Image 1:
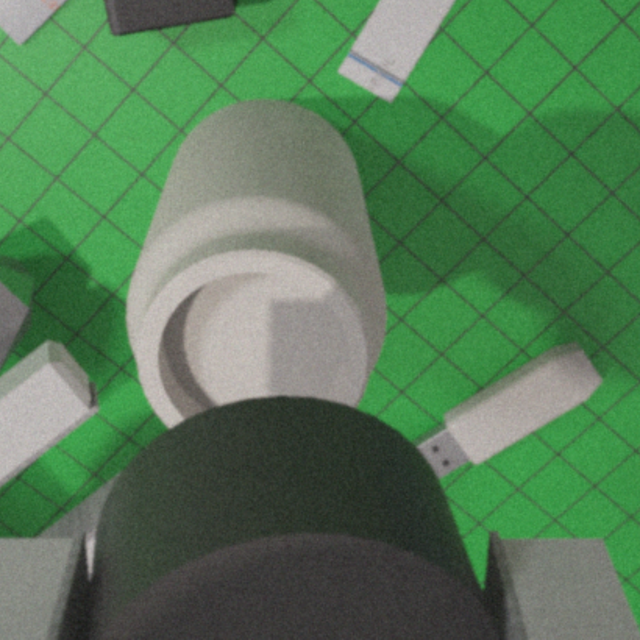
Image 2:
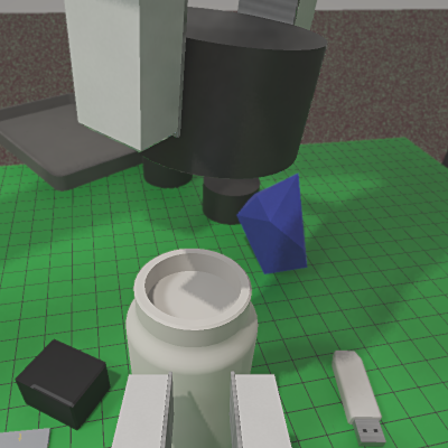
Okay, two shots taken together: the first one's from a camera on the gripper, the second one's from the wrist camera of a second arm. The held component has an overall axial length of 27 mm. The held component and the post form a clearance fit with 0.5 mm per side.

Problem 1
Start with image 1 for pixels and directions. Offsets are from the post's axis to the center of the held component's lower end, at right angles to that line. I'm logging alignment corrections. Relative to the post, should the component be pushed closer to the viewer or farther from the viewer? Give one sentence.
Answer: It should be pushed closer to the viewer.
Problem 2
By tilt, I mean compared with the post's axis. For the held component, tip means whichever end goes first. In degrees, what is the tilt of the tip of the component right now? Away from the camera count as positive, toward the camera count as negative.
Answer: -2°
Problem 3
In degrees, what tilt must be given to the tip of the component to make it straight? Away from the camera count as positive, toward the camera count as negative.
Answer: +2°
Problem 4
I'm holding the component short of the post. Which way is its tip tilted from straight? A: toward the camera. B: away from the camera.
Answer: A
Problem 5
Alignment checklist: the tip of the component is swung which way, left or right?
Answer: left
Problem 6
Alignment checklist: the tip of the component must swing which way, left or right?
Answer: right
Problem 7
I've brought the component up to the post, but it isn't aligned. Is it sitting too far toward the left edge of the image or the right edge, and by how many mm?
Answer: The right edge, 4.1 mm
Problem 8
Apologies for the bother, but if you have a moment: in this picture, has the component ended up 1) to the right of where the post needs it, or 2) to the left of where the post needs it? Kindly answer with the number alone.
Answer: 1
